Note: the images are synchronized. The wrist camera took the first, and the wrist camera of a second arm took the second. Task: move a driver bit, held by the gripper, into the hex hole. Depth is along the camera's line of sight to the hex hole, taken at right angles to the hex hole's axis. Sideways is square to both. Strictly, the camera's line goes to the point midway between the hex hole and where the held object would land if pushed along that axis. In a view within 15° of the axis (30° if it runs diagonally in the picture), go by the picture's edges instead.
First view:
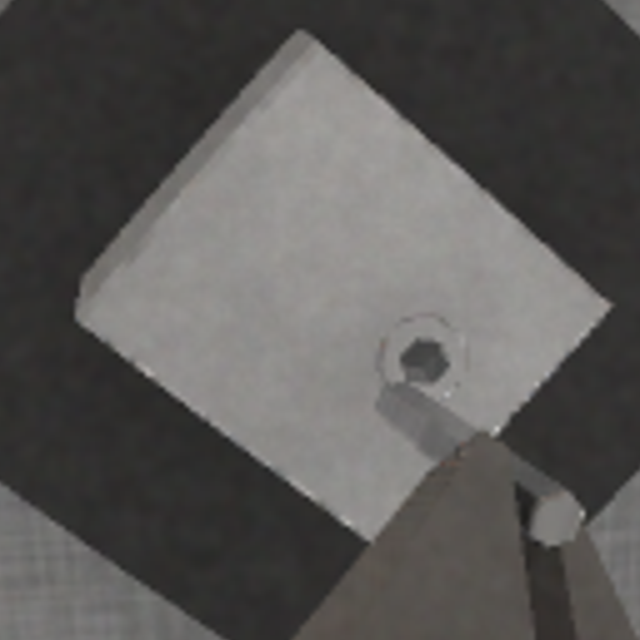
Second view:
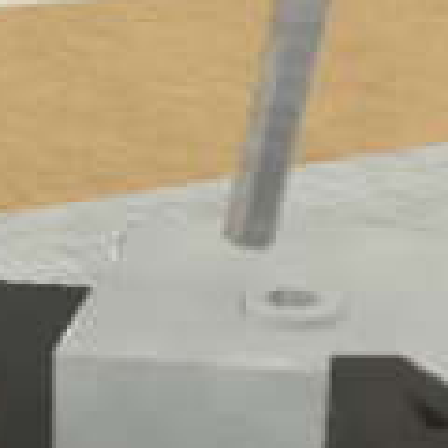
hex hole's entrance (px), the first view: (424, 362)
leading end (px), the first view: (396, 402)
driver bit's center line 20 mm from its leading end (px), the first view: (463, 452)
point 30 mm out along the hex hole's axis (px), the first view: (490, 465)
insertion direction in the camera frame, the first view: [-0.25, -0.29, 0.92]
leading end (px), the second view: (247, 241)
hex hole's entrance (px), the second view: (293, 298)
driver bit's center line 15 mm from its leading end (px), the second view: (281, 90)
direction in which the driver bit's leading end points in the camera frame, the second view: [-0.16, 0.88, 0.45]
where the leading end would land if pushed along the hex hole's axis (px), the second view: (245, 291)
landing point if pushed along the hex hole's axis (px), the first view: (388, 387)
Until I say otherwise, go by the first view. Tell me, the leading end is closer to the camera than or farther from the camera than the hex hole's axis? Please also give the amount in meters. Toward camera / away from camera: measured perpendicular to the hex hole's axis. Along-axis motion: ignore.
0.0005 m farther
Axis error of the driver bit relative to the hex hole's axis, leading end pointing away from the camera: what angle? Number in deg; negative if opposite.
1
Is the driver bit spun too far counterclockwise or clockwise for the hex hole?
Counterclockwise
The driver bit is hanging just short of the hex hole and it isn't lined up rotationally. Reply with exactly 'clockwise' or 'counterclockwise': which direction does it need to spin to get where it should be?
clockwise
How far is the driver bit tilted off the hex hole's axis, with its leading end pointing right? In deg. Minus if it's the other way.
-10
